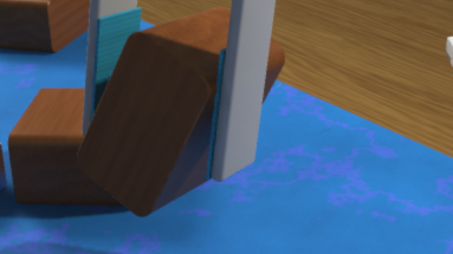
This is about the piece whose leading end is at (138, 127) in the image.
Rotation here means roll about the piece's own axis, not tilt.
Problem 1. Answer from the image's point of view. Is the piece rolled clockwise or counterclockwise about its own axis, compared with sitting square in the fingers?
Clockwise

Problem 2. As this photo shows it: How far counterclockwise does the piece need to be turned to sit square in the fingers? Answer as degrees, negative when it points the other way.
21

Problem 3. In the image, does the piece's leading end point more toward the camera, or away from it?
Toward
